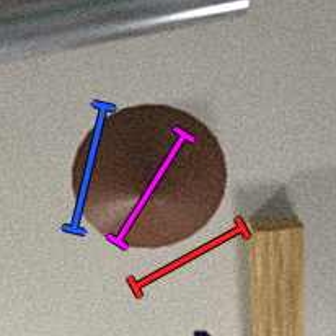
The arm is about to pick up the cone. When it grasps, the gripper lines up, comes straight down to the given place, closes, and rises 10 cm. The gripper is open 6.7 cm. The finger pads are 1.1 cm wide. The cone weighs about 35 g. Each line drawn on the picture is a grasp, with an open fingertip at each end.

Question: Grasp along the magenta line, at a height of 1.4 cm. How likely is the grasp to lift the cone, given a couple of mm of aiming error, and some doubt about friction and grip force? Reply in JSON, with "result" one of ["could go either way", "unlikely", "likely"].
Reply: {"result": "unlikely"}
